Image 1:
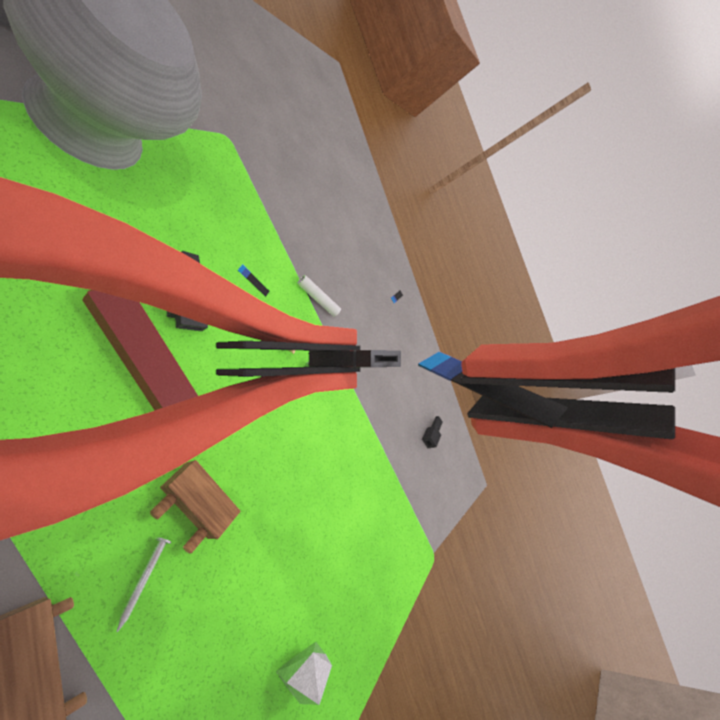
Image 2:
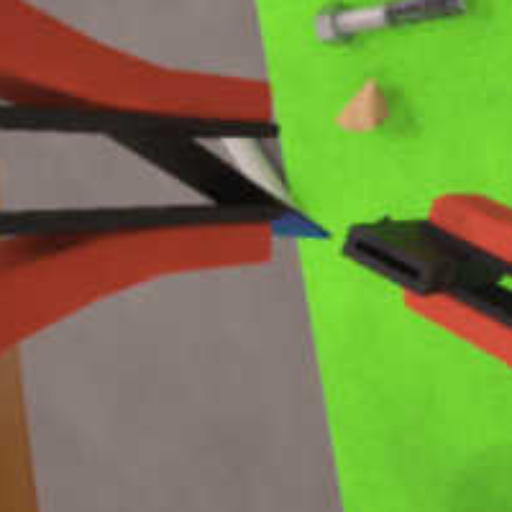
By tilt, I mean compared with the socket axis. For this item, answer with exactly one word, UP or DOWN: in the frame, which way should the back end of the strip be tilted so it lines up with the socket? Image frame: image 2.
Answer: DOWN
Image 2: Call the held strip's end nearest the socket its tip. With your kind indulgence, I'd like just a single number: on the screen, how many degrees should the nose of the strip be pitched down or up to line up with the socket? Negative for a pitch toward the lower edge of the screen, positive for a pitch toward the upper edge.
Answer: +19°
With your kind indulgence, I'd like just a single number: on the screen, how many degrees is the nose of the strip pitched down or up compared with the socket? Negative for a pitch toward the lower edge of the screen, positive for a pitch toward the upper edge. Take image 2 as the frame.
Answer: -19°
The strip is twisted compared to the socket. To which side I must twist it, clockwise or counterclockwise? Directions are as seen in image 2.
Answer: Clockwise
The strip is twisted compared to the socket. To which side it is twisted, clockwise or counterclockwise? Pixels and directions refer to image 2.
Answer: Counterclockwise
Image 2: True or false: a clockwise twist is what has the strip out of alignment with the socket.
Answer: False
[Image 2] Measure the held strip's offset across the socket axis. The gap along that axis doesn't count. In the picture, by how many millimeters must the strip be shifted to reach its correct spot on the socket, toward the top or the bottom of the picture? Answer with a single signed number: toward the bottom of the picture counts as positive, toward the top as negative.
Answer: +4 mm
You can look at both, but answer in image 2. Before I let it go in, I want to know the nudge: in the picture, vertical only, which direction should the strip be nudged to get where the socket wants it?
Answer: Down
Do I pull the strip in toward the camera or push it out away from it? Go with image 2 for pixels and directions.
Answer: Pull it in toward the camera, 8 mm.
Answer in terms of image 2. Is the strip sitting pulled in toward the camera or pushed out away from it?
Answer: Pushed out away from the camera, 8 mm.
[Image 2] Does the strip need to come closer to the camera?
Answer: Yes.
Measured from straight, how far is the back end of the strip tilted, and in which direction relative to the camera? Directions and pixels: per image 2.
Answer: 11°, toward the camera
